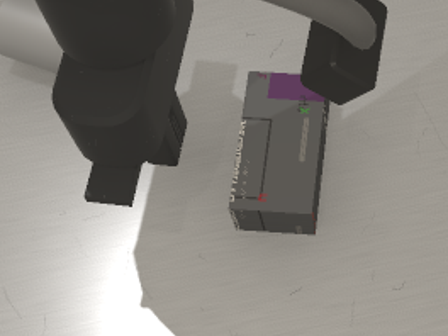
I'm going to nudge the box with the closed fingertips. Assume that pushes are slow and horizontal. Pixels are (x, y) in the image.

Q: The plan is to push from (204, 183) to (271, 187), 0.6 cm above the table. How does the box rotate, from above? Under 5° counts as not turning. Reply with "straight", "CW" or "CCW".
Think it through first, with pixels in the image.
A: In the image, it goes mostly right.
The center of mass is at (281, 152). Projected to the push's height, it's at (283, 158).
The push's line passes below the center of mass.
Pushing right, below the center of mass, turns it counterclockwise.
Answer: CCW
